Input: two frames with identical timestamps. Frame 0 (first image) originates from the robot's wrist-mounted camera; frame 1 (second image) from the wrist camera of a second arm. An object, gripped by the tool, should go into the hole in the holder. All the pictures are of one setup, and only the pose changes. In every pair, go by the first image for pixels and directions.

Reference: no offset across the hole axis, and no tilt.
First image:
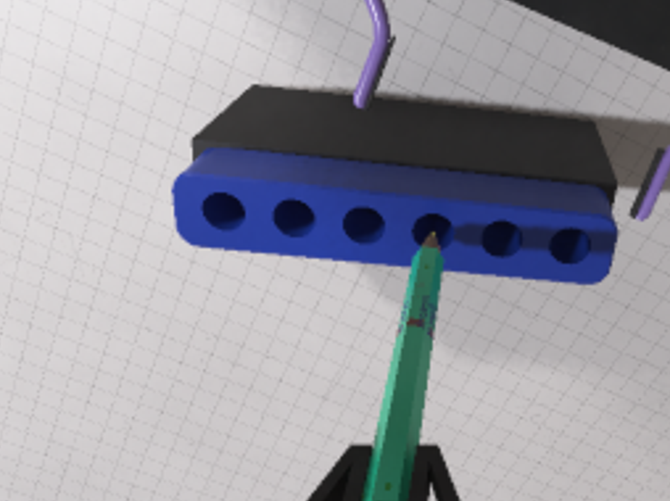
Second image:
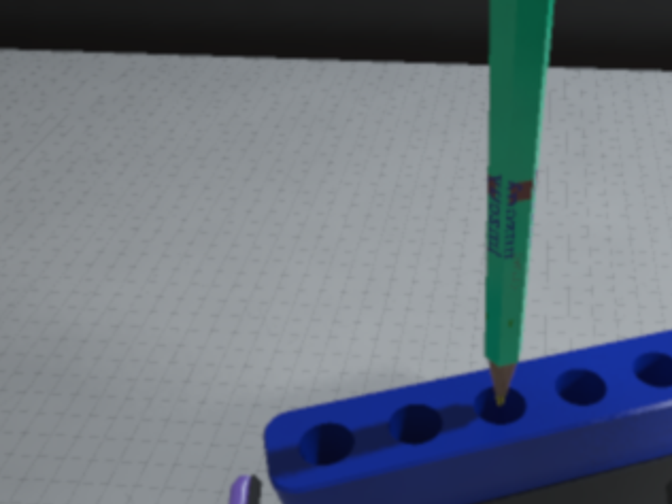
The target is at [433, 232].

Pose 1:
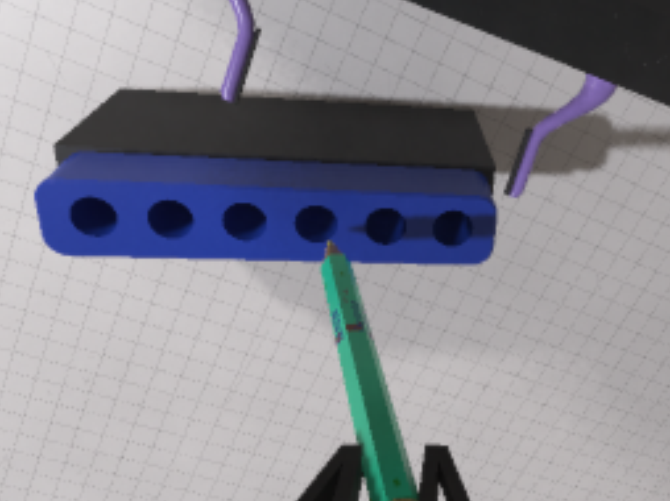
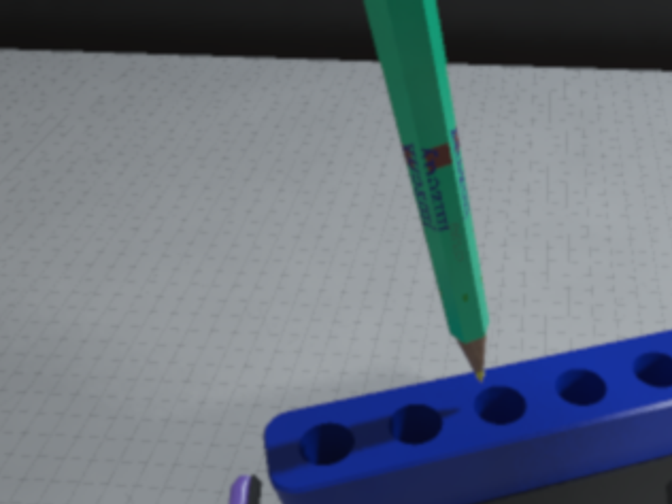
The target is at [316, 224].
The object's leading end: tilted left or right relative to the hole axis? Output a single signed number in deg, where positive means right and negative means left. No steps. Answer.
-9
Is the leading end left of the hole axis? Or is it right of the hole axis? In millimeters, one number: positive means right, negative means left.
+4.9
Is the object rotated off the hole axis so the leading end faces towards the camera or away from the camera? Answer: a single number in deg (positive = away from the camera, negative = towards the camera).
+2
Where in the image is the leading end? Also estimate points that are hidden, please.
[329, 241]
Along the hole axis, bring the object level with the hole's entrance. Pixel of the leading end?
[331, 229]
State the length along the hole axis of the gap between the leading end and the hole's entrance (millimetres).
8.1 mm

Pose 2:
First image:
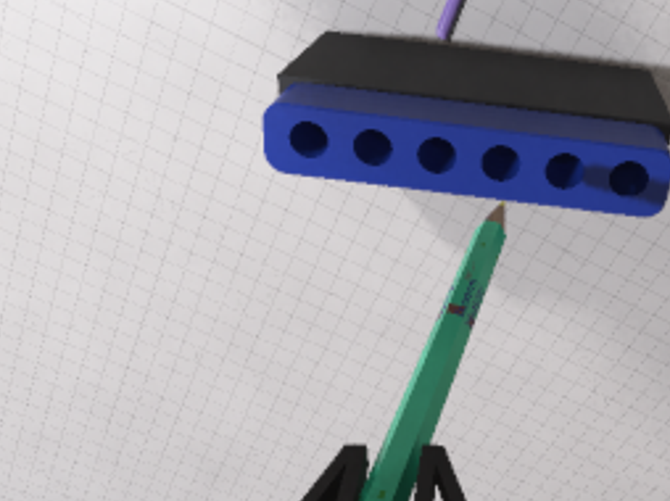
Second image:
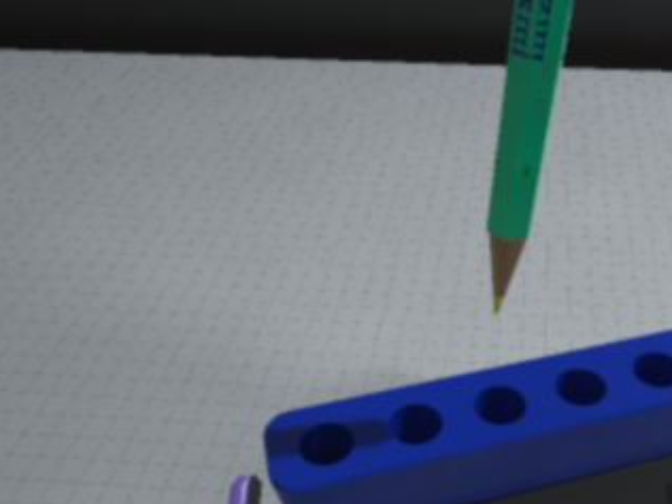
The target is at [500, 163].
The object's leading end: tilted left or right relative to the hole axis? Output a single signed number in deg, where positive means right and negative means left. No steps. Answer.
+9
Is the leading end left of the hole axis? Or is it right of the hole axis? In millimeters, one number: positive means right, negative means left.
+2.2
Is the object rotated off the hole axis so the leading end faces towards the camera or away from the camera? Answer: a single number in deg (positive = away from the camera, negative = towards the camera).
-7
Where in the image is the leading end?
[503, 201]
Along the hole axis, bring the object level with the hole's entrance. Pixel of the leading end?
[507, 163]
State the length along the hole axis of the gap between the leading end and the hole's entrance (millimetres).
28.8 mm

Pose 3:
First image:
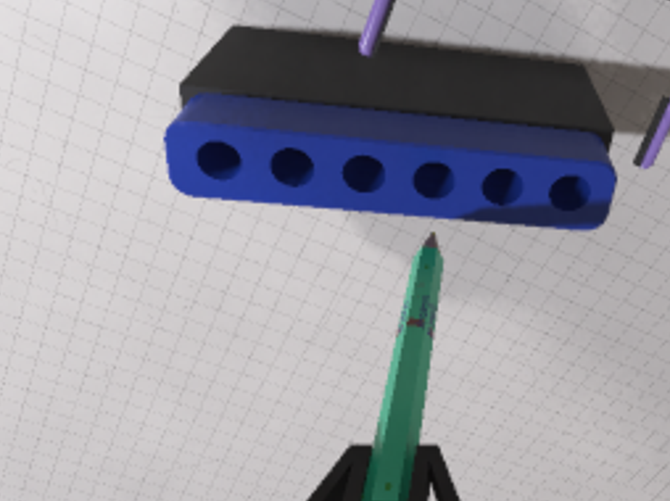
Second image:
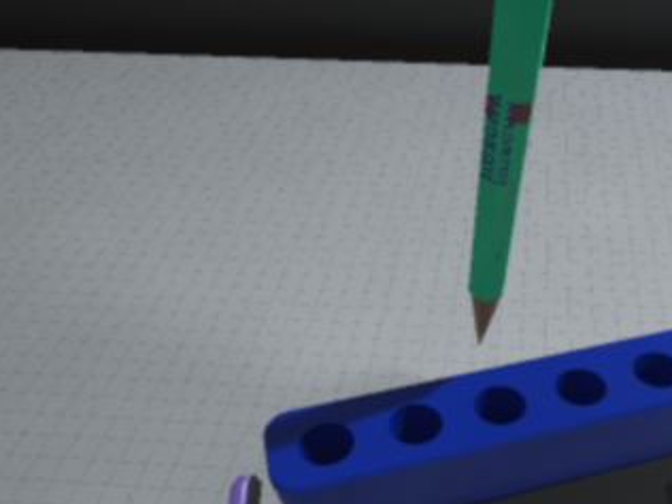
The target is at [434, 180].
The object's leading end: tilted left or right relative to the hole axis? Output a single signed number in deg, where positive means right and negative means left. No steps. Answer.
+4
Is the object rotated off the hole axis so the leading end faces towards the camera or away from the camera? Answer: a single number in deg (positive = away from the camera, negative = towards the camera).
+5
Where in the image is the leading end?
[433, 232]
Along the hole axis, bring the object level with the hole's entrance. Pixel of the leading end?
[433, 219]
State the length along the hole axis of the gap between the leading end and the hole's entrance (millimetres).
8.2 mm

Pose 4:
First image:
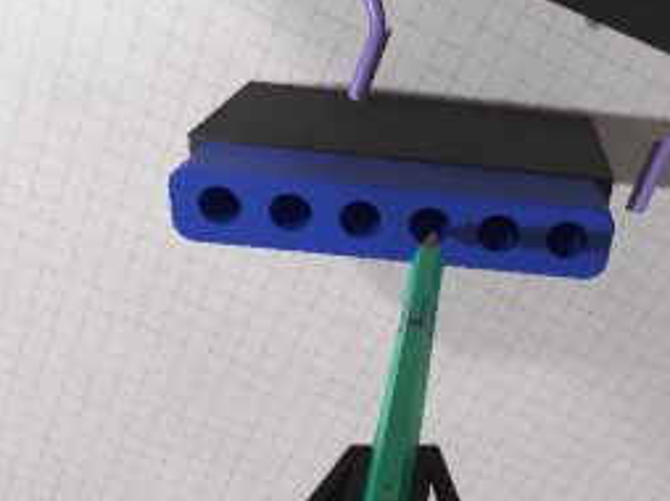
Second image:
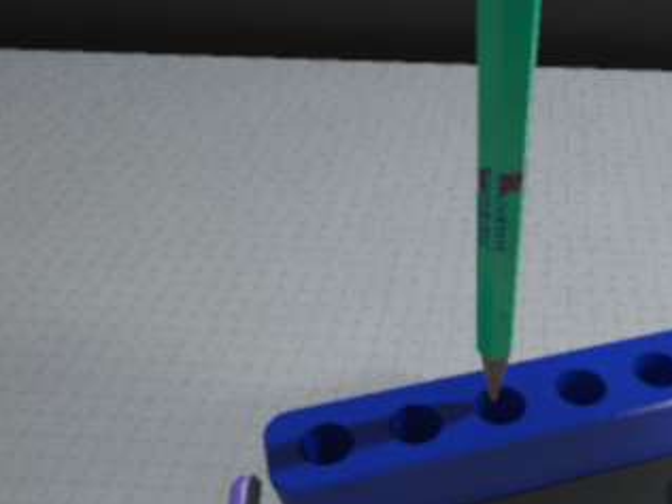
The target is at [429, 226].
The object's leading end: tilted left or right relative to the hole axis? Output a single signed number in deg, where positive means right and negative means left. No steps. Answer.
0
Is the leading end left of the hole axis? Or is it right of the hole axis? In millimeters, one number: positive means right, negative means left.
+1.4
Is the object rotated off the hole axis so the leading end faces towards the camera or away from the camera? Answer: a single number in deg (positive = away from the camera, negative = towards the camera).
0
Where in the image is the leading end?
[433, 232]
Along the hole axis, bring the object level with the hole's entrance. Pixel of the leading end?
[433, 231]
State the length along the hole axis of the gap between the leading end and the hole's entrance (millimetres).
0.8 mm
